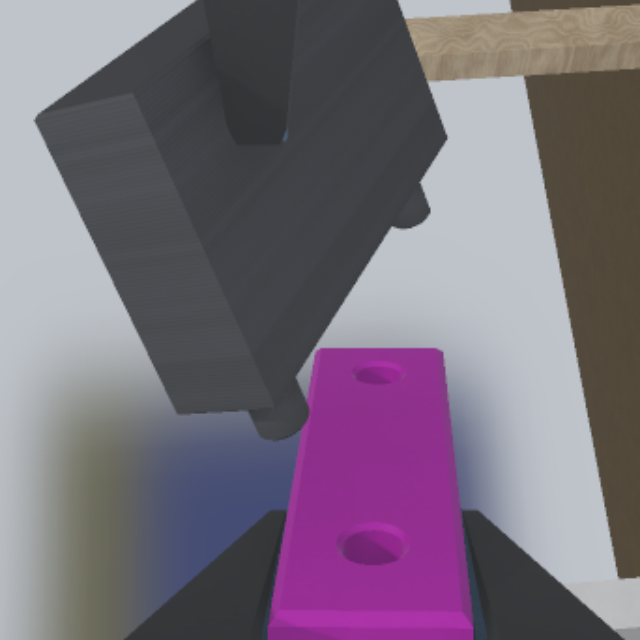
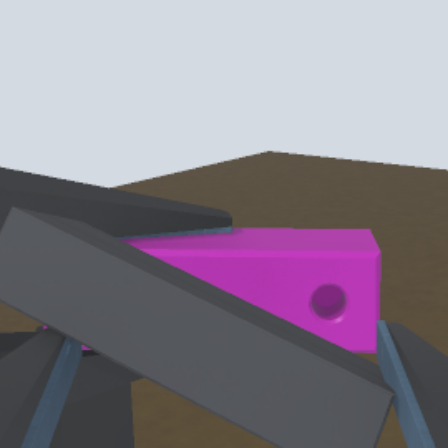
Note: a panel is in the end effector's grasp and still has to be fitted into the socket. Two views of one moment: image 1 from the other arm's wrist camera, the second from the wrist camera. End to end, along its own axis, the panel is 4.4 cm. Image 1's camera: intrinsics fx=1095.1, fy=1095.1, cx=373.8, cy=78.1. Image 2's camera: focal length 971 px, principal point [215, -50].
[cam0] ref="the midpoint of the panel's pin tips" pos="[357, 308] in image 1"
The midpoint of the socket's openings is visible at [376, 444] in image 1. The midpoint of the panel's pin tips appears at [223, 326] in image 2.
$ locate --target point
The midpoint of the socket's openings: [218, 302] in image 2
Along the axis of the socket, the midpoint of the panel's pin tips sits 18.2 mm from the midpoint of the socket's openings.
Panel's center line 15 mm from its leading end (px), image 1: [316, 209]
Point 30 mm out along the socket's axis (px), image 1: [375, 224]
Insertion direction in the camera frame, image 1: [0.00, 0.99, 0.16]
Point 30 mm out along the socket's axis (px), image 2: [215, 368]
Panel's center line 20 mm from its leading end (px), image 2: [204, 331]
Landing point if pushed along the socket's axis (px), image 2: [224, 290]
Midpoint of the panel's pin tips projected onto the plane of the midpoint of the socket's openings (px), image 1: [357, 439]

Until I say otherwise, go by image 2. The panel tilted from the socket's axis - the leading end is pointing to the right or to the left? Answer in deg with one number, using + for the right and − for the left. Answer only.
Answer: +9

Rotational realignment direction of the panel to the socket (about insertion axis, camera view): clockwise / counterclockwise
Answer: counterclockwise

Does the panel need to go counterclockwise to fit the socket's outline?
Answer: Yes

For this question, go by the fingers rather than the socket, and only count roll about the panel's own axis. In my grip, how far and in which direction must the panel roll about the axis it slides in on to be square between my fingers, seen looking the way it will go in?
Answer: 24° counterclockwise

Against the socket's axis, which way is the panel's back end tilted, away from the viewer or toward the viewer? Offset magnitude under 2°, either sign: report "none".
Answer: Toward

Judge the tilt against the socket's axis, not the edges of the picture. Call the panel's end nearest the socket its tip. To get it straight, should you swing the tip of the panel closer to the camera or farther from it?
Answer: closer

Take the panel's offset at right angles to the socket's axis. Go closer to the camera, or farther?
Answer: Farther.

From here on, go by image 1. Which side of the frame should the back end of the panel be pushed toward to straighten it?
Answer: Right

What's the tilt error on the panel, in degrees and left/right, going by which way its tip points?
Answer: 20° right
